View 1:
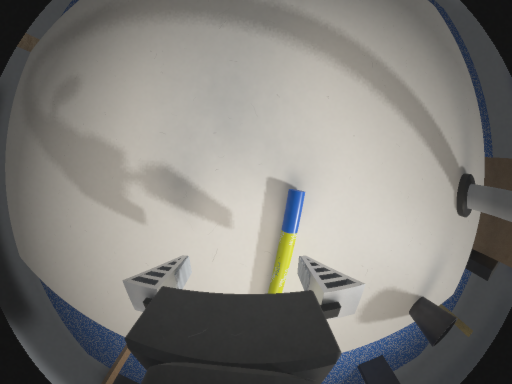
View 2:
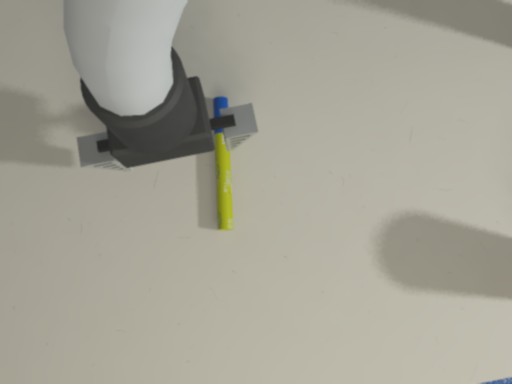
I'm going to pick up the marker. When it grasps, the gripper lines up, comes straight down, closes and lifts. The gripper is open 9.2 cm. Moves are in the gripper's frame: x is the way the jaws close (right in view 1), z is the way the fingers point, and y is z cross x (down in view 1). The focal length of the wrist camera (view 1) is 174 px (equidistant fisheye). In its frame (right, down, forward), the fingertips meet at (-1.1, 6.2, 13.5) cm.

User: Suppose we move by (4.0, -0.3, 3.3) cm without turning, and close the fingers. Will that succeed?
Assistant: Yes.

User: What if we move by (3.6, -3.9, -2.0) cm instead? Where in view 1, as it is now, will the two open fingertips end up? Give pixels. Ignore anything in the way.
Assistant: (224, 232) and (354, 226)

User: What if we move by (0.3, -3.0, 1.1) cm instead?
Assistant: (193, 227) and (300, 227)

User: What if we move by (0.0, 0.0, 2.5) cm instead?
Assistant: (198, 251) and (292, 251)

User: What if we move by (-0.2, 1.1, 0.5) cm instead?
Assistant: (192, 271) and (293, 272)
